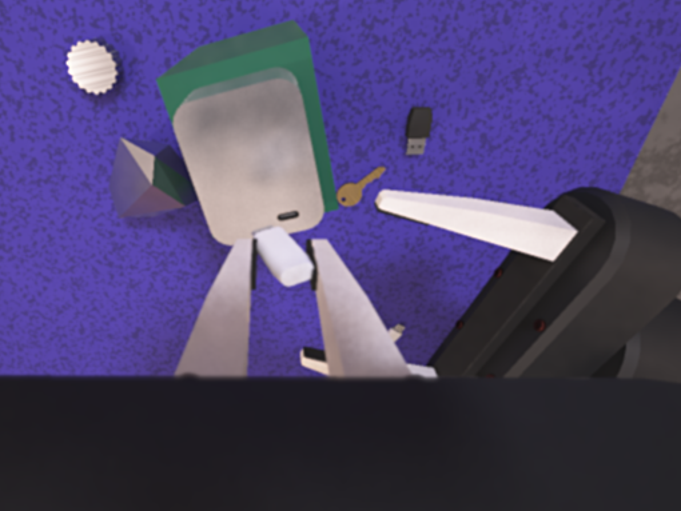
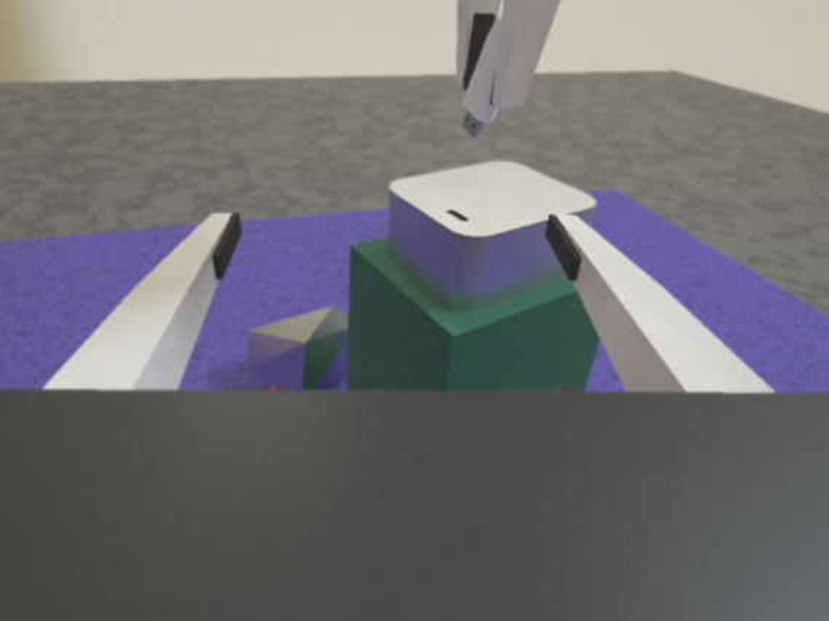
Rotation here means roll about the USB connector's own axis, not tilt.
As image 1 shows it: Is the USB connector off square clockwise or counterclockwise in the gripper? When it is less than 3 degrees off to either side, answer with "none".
Counterclockwise
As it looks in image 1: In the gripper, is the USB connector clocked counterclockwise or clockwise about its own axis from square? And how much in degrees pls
12 degrees counterclockwise
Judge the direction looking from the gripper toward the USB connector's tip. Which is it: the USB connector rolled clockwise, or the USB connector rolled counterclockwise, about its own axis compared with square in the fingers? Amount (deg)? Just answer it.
12 degrees counterclockwise
